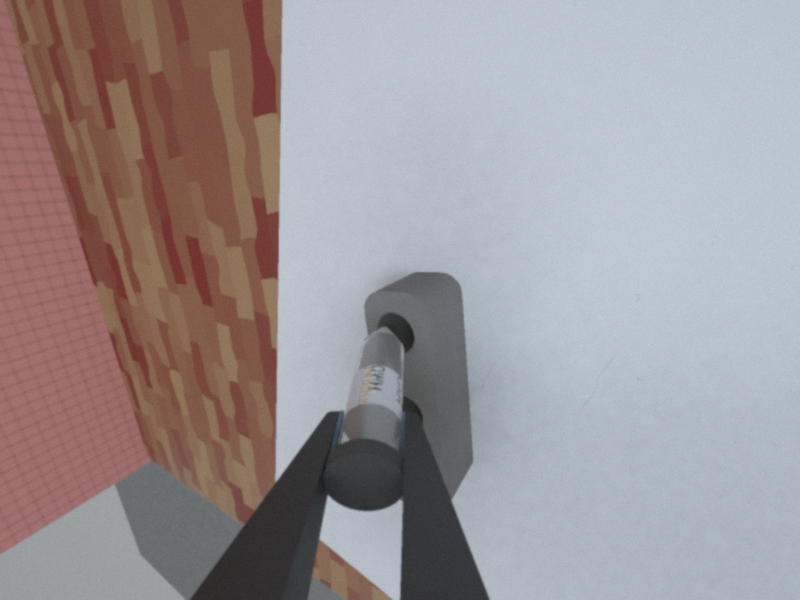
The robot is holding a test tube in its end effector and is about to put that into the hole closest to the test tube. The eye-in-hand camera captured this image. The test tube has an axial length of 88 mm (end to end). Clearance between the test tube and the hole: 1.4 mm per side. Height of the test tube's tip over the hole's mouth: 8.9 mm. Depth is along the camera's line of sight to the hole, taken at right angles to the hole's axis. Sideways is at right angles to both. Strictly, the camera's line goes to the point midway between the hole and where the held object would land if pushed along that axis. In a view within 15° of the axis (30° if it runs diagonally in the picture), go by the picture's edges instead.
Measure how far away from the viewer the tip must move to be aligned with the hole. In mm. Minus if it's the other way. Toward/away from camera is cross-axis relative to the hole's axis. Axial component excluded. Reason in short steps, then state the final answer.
Tip at (384, 331), hole at (394, 334)
Gap along the axis ≈ 8.9 mm
Pushed straight in, it lands at (393, 324)
Its miss has a component of 4.7 px toward the viewer
Scale that way ≈ 1.45 px/mm
Offset = 4.7 / 1.45 = 3.2 mm
=> 3.2
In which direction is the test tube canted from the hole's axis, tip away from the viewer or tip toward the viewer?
away
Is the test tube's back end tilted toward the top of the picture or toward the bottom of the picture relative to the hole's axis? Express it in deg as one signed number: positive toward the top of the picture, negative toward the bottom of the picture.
-23
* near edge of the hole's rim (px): (408, 324)
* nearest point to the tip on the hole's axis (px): (385, 340)
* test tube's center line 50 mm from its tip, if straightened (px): (314, 377)
